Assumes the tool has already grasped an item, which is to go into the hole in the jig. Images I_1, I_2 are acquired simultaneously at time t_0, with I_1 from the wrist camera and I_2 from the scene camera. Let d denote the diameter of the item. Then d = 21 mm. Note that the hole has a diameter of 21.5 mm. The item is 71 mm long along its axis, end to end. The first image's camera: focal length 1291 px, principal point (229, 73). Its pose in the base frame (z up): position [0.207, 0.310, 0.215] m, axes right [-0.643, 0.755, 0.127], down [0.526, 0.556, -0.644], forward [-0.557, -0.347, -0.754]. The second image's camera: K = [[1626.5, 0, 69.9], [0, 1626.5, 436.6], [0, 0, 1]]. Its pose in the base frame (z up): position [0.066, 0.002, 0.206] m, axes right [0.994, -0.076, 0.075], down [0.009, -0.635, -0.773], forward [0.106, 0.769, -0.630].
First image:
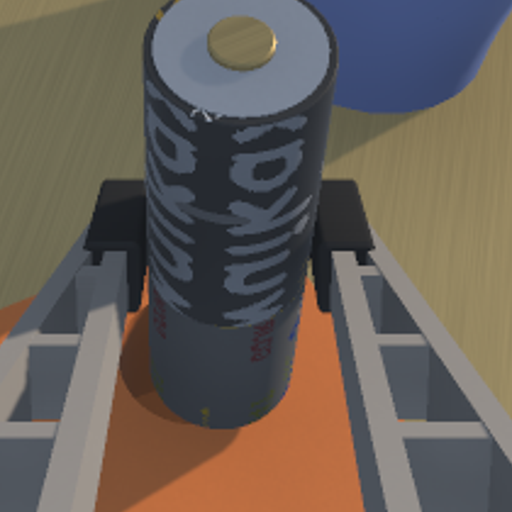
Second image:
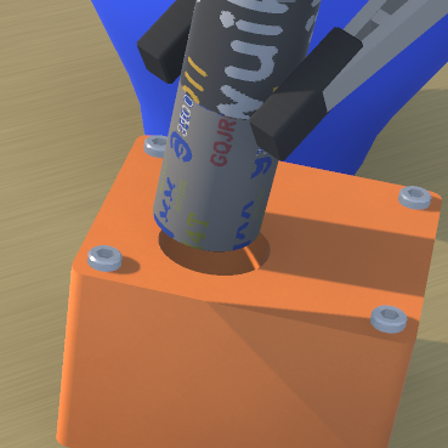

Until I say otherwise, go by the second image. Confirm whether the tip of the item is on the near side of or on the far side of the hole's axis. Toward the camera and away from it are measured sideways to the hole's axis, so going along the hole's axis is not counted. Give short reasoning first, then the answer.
The second image: leading end at (206, 219), hole at (214, 244)
The first image: leading end at (221, 363), hole at (190, 357)
Let g be the gap along the axis, d the offset away from the second image's camera, and s the offset to the right in the second image
s ≈ -2.2 mm
In the second image it looks 4.3 mm out along the axis: 0.85 g + 0.53 d = 4.3
In the first image it looks 0.0 mm out along the axis: 0.48 g - 0.6 d - 0.64 s = 0.0
Solving: g = 2.4 mm, d = 4.3 mm
Answer: Far side
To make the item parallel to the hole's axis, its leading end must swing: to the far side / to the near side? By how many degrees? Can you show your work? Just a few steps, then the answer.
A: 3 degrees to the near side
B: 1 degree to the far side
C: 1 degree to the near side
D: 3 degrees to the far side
Leading end at (206, 219)
30 mm back along its center line: (238, 83)
If it were straight, that would be at (227, 77)
The difference has a component of 4.4 px to the near side
At about 2.52 px/mm, that's 4.4 / 2.52 = 1.7 mm
Its tail end leans asin(1.7 / 30) = 3° that way, so its leading end points to the far side
Answer: A
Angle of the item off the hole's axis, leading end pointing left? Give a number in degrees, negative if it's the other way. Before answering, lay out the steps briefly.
Leading end at (206, 219)
30 mm back along its center line: (238, 83)
If it were straight, that would be at (227, 77)
The difference has a component of 11.9 px right
At about 5.57 px/mm, that's 11.9 / 5.57 = 2.1 mm
Its tail end leans asin(2.1 / 30) = 4° that way, so its leading end points left
Answer: 4
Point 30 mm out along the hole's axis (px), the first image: (213, 248)
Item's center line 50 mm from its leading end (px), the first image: (234, 160)
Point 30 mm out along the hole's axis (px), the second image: (236, 102)
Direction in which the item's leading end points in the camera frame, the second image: [-0.14, 0.72, 0.68]
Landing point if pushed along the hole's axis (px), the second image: (204, 230)
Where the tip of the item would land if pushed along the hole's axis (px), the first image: (219, 371)
